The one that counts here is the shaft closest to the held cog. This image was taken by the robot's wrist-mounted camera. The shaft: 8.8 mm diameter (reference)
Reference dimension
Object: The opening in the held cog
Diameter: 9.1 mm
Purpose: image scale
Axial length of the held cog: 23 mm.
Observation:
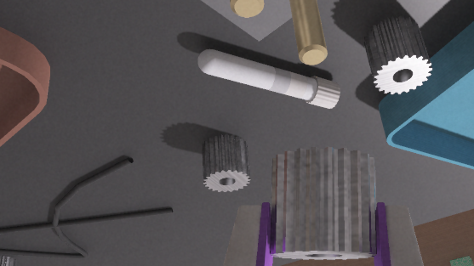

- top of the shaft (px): (313, 57)
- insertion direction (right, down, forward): [-0.15, -0.87, 0.47]
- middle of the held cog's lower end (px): (323, 162)
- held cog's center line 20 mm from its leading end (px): (323, 242)
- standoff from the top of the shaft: 40.6 mm

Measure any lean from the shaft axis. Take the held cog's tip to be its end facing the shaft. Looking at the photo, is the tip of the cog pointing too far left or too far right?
It's pointing too far right.

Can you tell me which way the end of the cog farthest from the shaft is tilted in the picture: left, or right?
Left

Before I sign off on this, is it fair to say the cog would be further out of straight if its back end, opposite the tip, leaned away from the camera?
Yes

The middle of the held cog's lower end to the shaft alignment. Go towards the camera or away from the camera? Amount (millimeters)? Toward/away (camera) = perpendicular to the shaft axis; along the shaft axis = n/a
away, 7.9 mm
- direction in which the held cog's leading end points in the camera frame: [0.00, -0.97, 0.24]

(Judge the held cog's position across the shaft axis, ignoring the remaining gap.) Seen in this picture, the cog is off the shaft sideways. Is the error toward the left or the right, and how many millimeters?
Toward the left, 2.4 mm

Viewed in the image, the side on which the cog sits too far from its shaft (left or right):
Left
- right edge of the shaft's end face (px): (324, 55)
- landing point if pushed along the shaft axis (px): (302, 40)
